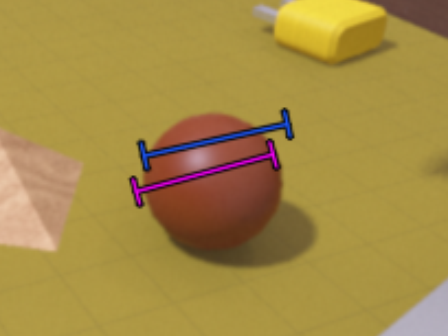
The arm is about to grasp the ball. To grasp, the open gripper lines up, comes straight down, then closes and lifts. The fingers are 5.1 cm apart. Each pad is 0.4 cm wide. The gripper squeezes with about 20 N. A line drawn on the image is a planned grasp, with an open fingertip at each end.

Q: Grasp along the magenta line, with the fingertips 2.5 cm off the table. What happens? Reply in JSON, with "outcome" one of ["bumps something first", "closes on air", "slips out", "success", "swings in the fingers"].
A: {"outcome": "success"}
